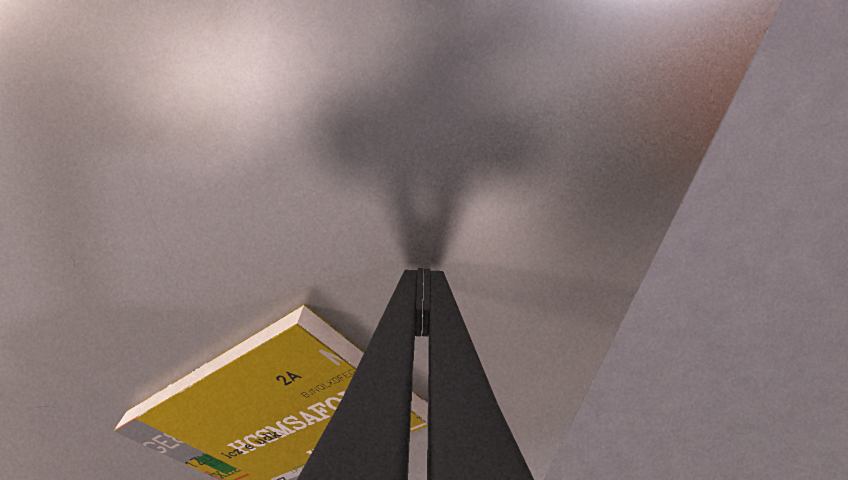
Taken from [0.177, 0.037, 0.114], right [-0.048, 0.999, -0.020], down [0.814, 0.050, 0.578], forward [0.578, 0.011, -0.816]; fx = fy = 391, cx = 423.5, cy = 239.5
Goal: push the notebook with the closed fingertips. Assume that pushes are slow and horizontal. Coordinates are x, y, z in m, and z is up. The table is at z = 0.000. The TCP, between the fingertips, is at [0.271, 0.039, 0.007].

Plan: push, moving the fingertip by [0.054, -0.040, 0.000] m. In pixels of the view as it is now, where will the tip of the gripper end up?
[326, 369]

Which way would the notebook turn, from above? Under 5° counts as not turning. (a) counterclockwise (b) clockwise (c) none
c

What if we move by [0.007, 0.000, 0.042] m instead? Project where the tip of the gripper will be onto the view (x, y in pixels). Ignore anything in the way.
[419, 399]
